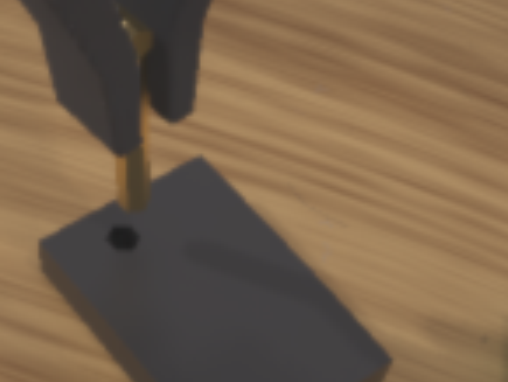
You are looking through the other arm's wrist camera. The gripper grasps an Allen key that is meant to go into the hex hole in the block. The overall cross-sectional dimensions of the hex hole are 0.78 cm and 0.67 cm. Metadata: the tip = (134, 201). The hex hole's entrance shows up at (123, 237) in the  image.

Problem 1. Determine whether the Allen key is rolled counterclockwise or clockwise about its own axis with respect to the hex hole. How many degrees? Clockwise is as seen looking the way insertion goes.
Can't tell exactly from this view: probably between 5° clockwise and 28° counterclockwise. I'd look again from closer, or from another side.
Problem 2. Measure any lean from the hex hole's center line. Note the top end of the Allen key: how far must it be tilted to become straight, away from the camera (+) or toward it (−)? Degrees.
3°
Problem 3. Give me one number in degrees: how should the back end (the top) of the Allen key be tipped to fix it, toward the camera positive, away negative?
-3°
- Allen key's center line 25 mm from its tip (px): (130, 125)
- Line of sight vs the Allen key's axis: 36°
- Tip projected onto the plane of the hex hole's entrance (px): (132, 231)
